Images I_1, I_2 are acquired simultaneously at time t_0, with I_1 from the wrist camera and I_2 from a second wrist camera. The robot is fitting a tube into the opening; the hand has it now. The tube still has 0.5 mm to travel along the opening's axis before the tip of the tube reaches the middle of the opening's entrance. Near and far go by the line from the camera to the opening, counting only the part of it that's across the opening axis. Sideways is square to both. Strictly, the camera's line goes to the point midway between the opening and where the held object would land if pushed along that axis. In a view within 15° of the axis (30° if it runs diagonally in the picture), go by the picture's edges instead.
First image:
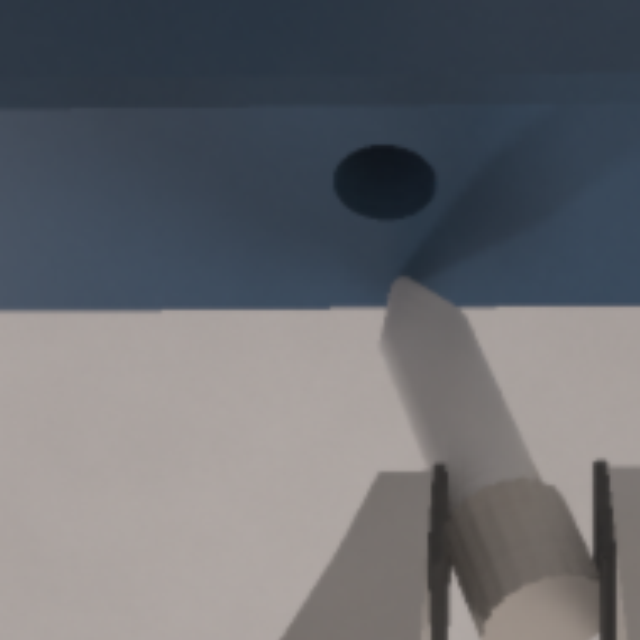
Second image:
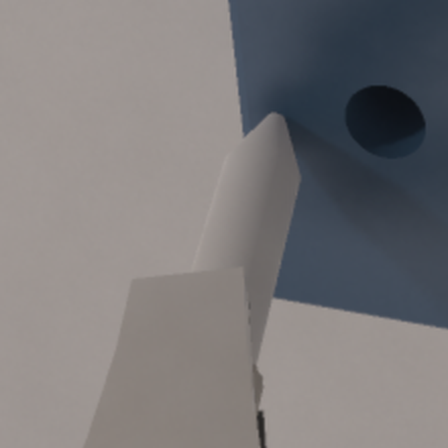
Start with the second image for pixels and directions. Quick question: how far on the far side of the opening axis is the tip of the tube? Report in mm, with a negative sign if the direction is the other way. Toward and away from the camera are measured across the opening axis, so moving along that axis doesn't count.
7.4
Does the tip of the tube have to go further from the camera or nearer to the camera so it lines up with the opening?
nearer
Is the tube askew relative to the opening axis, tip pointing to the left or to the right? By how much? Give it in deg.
14° left
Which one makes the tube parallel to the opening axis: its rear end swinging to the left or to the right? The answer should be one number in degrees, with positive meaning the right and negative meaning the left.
-14
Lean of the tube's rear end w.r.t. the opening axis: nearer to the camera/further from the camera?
further
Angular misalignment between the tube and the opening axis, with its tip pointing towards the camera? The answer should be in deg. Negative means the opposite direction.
12
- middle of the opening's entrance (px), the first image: (385, 183)
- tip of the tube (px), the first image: (402, 285)
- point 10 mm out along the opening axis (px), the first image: (381, 264)
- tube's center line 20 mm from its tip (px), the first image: (463, 428)
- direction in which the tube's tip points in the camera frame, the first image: [-0.30, -0.67, 0.68]
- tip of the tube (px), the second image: (276, 119)
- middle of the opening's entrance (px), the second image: (384, 122)
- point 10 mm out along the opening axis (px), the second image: (359, 171)
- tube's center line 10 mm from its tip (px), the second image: (257, 188)
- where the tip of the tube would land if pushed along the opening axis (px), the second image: (277, 117)
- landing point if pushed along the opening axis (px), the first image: (402, 282)
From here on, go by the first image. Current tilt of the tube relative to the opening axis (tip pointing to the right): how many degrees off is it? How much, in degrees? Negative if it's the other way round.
-16
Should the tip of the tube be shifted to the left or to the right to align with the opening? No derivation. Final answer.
left
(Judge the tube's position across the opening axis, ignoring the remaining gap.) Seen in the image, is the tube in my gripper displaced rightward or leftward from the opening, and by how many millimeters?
Rightward, 1.9 mm
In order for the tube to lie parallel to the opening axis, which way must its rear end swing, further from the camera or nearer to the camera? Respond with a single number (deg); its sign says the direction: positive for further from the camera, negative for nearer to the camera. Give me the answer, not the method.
8
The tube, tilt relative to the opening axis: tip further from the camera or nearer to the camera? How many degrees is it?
8° further
